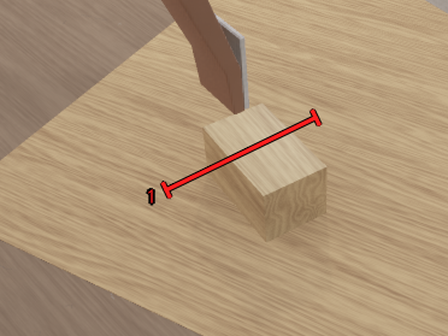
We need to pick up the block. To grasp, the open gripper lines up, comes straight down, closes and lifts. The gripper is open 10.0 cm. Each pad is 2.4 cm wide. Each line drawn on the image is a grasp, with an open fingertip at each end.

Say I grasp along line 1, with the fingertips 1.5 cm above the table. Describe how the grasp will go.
It's held firmly, and lifts cleanly.
